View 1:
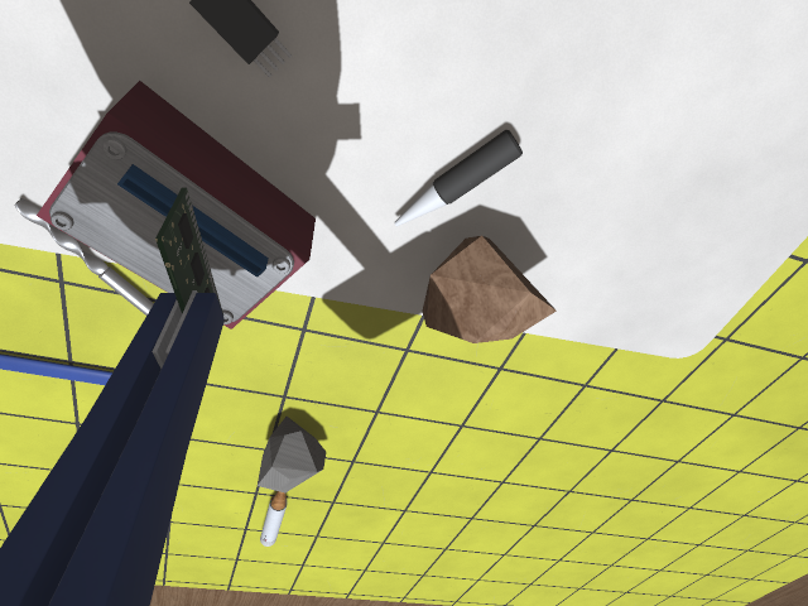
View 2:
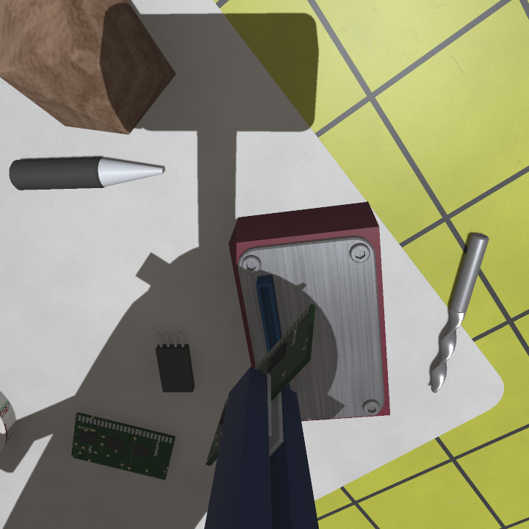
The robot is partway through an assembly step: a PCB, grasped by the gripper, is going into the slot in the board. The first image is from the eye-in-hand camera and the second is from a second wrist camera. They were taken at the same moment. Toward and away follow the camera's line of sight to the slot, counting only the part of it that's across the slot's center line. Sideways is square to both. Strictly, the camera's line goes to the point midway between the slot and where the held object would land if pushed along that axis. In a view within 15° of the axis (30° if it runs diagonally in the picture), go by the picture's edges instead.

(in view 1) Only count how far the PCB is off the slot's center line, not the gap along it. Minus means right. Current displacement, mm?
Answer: -5.8 mm
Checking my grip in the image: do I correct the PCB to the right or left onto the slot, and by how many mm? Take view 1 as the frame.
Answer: Left, 5.8 mm
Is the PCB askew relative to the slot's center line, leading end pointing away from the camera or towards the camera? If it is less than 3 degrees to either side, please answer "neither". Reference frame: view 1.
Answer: away
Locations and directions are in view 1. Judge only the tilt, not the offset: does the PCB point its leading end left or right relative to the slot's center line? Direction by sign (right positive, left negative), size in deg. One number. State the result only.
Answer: -1
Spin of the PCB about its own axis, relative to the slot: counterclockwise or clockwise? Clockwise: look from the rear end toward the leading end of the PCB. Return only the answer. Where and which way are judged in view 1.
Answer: clockwise
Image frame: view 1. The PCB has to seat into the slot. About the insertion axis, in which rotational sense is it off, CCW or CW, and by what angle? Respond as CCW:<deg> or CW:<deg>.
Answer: CW:43
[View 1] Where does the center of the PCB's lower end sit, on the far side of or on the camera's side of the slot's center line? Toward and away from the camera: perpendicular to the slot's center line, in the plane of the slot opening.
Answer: far side
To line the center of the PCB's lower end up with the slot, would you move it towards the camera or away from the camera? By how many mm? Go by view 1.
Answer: 0.7 mm towards
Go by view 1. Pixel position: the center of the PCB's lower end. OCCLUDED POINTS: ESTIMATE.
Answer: [204, 256]
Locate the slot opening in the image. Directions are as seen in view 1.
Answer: [196, 229]
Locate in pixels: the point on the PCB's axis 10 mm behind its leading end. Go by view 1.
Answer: [198, 273]
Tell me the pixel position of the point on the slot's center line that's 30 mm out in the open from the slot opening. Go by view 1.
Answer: [172, 282]
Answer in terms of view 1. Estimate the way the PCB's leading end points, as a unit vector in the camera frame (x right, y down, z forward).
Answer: [-0.11, -0.62, 0.78]
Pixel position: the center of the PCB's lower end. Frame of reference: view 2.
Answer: [268, 355]
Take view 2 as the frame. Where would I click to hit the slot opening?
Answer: [274, 351]
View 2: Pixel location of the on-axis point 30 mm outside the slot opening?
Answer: [269, 403]
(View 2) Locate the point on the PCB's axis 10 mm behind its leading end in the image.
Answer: [264, 373]
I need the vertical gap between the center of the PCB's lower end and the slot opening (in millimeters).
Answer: 11.6
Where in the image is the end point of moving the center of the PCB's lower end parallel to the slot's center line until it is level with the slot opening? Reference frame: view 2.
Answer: [270, 337]
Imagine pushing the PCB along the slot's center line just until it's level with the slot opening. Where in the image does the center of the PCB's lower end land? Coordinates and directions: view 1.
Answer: [212, 238]
